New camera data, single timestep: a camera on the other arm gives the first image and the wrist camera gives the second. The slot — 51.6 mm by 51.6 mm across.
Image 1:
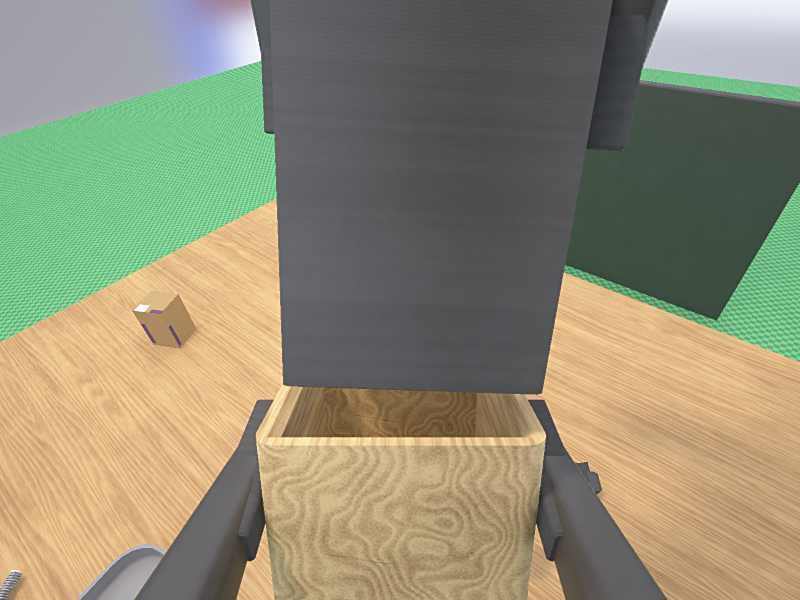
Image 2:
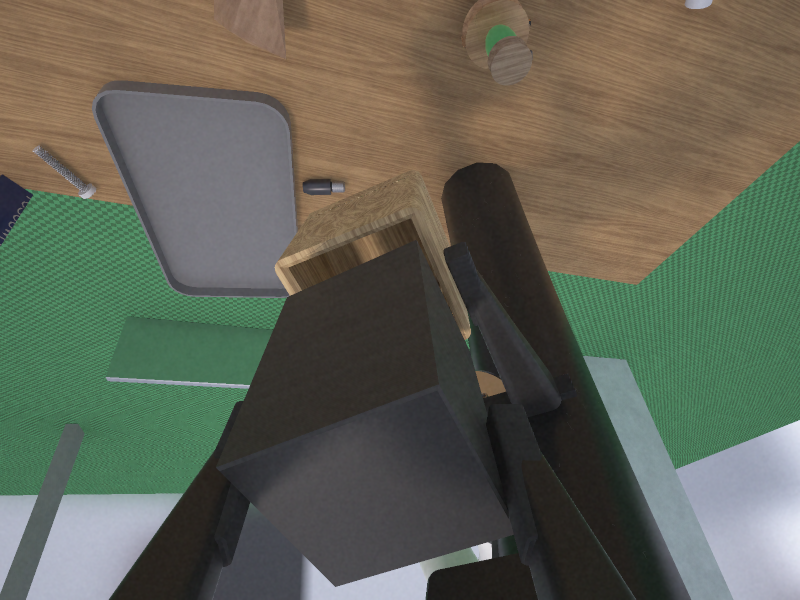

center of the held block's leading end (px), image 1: (408, 339)
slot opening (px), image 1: (400, 375)
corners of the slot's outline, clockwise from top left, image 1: (321, 338), (480, 338), (522, 432), (278, 432)
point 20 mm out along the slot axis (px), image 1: (400, 304)
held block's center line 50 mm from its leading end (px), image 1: (422, 126)
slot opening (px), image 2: (376, 301)
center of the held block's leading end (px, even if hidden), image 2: (382, 323)
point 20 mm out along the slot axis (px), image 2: (371, 329)
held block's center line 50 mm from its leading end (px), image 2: (379, 421)
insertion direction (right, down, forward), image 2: [0.03, -0.49, 0.87]
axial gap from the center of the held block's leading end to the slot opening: 11.8 mm
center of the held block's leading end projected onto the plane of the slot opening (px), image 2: (384, 307)
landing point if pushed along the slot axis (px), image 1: (408, 382)
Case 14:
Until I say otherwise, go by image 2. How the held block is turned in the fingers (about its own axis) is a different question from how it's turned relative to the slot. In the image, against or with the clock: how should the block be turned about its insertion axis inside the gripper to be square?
with the clock
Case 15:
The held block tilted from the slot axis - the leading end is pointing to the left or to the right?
left
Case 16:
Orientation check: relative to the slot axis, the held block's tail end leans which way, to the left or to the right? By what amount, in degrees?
right, 3°
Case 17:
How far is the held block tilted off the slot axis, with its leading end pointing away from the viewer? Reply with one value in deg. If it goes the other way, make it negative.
1
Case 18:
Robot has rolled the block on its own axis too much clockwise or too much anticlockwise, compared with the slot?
anticlockwise
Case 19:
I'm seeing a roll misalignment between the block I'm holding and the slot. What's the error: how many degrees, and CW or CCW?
2° CCW
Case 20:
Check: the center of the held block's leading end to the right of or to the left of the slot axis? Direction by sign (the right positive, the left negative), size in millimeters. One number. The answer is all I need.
3.6
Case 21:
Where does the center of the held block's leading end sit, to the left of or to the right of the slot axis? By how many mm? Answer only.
right, 3.6 mm
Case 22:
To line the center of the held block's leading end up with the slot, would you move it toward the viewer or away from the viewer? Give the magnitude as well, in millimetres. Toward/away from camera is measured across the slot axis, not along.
toward, 2.2 mm
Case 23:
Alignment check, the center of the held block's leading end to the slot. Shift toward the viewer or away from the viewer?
toward
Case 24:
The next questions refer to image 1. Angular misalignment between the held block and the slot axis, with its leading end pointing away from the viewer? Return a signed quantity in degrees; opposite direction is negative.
1
